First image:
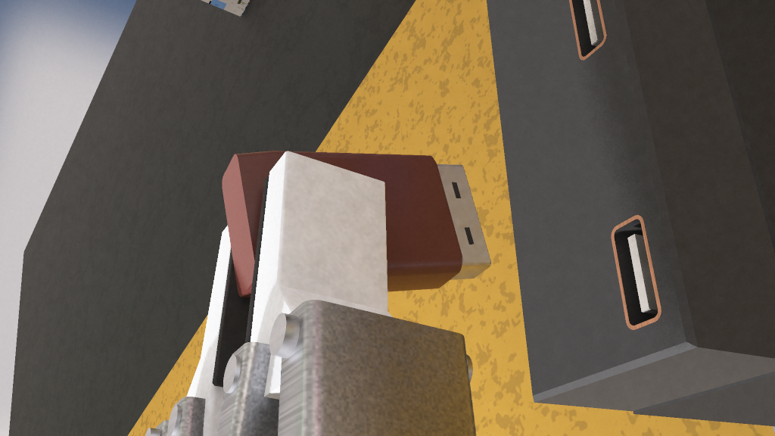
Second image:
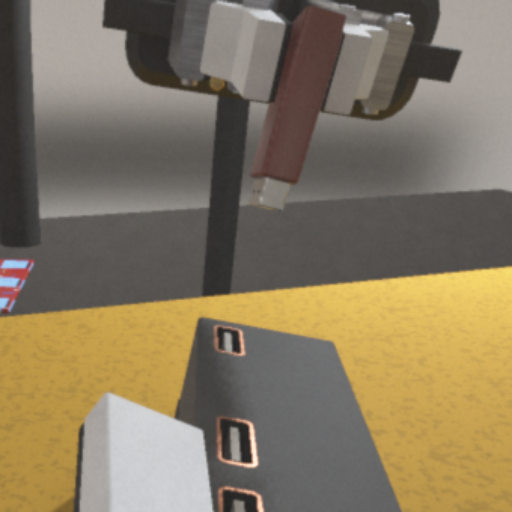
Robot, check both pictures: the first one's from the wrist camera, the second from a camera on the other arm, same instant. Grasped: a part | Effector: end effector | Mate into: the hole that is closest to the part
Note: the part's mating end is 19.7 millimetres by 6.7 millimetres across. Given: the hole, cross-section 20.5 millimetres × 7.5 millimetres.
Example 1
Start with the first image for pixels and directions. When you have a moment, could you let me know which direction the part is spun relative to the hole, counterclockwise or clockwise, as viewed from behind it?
Counterclockwise
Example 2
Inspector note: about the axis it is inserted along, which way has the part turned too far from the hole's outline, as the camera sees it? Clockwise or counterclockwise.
counterclockwise
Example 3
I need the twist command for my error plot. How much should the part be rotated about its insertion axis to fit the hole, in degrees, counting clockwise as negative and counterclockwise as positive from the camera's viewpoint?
-2.3°
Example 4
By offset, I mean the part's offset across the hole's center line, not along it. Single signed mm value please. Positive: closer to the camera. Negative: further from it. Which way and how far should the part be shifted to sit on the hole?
2
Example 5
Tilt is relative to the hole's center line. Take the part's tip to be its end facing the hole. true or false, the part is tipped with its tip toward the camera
false
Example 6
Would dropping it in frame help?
Yes
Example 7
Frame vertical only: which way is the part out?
Toward the top
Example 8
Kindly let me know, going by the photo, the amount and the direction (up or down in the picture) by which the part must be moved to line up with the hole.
Down, 3 mm
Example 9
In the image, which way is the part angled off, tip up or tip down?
Tip up
